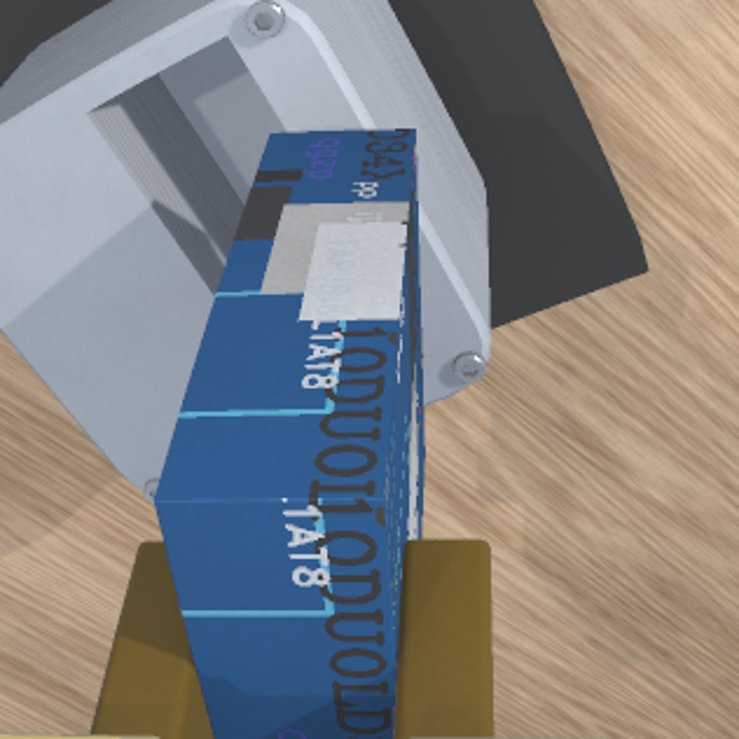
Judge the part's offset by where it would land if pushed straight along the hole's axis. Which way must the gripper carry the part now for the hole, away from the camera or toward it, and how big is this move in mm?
Toward the camera, 3 mm.
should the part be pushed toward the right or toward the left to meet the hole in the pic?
toward the left
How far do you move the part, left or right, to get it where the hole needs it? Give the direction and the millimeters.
16 mm left
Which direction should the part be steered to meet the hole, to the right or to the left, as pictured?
It should be steered to the left.
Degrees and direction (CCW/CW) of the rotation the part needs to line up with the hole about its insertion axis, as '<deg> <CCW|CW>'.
25 CCW
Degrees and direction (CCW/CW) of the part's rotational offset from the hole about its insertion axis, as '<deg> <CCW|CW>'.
25 CW
